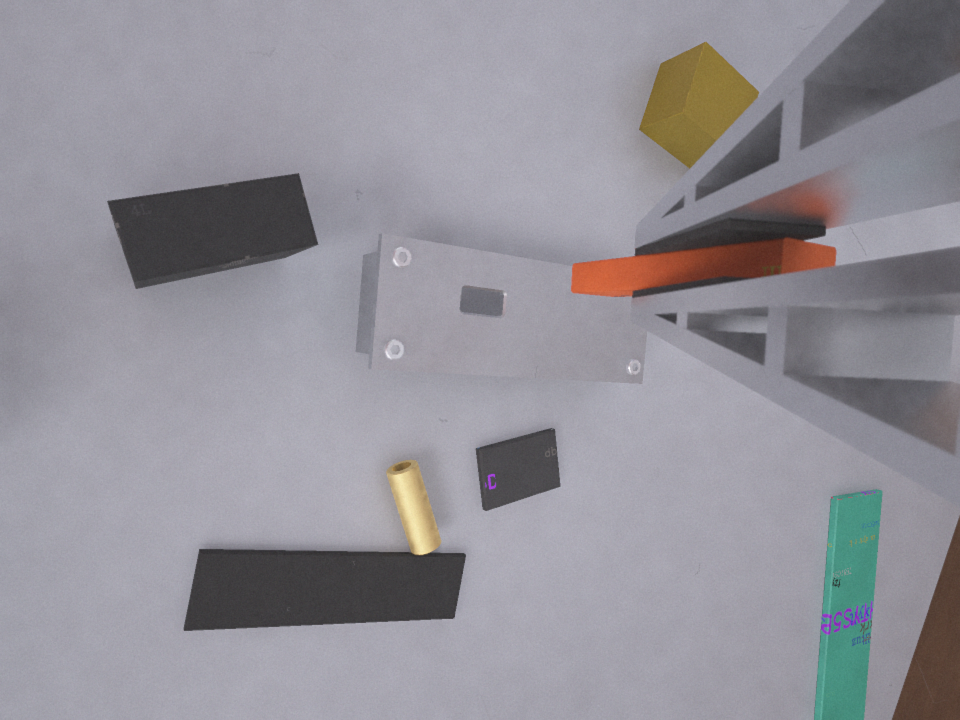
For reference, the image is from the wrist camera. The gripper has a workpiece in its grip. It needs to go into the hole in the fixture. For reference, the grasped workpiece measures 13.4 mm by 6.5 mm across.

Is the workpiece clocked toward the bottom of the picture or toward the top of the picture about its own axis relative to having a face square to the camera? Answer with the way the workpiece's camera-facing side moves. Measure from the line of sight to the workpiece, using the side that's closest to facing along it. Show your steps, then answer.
Across its tip, its midline runs from (594, 295) to (596, 265)
Square to the camera, that would run from (596, 295) to (594, 265)
So it's rolled about 8° toward the top of the picture
Answer: up

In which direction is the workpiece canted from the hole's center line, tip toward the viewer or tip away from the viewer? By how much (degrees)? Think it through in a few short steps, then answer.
If it were straight, the workpiece would be seen about 40° from end-on
It's seen about 40° from end-on
Its back end leans 40 - 40 = 0°
Answer: 0 degrees

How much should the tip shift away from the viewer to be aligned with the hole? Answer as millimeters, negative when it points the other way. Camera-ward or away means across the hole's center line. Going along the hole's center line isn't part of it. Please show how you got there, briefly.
Tip at (595, 280), hole at (483, 302)
Gap along the axis ≈ 43.7 mm
Pushed straight in, it lands at (494, 288)
Its miss has a component of 11.6 px away from the viewer
Scale that way ≈ 3.04 px/mm
Offset = 11.6 / 3.04 = 3.8 mm
Answer: -3.8
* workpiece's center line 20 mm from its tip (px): (663, 275)
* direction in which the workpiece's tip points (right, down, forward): [-0.49, -0.06, 0.87]
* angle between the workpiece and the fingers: 22 degrees
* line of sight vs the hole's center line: 30 degrees
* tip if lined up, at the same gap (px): (582, 298)
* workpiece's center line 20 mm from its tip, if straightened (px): (663, 275)
